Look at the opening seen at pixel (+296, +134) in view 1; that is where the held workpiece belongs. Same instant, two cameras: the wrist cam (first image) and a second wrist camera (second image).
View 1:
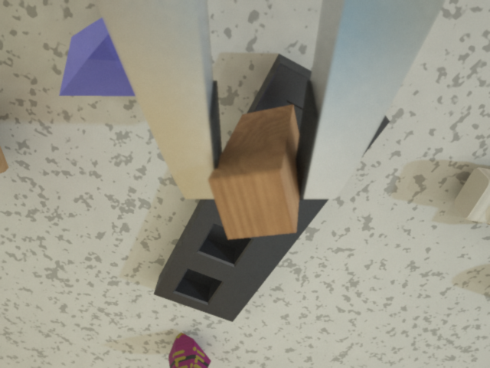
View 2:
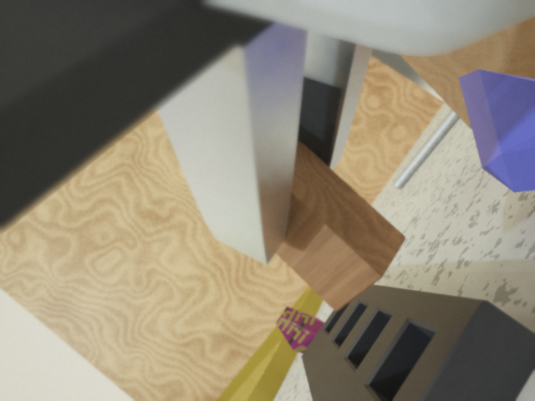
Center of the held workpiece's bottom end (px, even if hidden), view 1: (272, 133)
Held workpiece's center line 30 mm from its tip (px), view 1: (258, 186)
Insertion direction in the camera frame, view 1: [0.04, -0.55, 0.84]
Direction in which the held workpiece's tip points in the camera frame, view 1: [0.17, -0.49, 0.85]
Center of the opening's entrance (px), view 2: (397, 359)
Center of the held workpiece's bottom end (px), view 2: (372, 275)
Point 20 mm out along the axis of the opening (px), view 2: (312, 296)
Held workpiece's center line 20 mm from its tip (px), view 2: (297, 205)
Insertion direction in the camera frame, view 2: [0.81, 0.58, -0.13]
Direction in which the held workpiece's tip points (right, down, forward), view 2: [0.71, 0.68, -0.15]
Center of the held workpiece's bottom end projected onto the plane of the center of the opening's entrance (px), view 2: (430, 317)
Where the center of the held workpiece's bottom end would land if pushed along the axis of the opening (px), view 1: (271, 114)
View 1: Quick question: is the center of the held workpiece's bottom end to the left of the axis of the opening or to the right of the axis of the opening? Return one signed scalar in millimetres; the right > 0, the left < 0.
-6.7
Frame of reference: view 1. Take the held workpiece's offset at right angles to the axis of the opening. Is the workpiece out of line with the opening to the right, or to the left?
left
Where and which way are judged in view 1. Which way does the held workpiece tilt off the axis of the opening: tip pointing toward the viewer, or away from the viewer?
Away
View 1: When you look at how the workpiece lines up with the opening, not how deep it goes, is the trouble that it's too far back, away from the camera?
No
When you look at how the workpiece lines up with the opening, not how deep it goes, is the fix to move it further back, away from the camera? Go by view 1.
Yes
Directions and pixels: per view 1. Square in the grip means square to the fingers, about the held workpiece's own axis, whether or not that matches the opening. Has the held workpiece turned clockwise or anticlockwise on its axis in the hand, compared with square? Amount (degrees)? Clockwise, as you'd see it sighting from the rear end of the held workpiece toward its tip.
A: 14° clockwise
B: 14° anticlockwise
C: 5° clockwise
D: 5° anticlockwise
B
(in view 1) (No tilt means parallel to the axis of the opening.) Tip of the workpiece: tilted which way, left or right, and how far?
7° to the right
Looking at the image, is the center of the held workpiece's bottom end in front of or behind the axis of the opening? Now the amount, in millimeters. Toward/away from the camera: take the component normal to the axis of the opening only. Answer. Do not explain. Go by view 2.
In front, 1.7 mm
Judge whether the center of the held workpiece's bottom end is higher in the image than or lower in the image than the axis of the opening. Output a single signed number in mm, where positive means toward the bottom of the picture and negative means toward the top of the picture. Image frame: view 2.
-10.2
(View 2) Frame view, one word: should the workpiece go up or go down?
down
